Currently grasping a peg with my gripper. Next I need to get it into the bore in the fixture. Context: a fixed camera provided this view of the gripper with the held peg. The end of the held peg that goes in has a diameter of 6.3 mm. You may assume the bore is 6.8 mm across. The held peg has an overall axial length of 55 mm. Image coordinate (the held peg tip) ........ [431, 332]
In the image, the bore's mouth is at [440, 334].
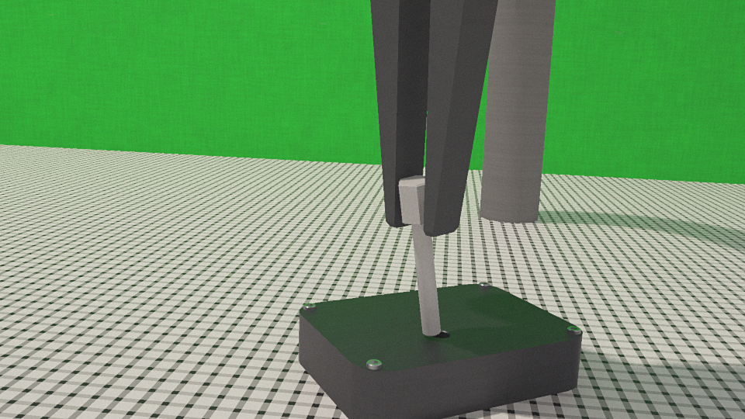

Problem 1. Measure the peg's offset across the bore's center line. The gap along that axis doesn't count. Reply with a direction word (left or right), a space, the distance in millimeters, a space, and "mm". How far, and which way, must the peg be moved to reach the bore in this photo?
right 3.0 mm

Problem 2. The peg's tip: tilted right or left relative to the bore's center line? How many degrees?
Right, 8 deg

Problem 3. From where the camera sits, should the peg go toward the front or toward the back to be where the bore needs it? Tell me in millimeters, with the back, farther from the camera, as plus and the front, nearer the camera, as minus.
+3.4 mm

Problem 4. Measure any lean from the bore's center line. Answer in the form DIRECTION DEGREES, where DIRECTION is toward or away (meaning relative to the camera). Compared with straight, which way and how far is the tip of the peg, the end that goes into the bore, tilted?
away 6
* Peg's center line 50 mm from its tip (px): [418, 195]
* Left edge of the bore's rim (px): [430, 333]
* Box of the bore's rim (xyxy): [430, 330, 449, 337]
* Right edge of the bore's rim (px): [449, 334]
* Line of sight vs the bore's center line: 69 deg
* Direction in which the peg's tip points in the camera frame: [0.11, 0.95, 0.29]
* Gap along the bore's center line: 1.7 mm
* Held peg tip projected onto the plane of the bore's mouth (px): [431, 337]
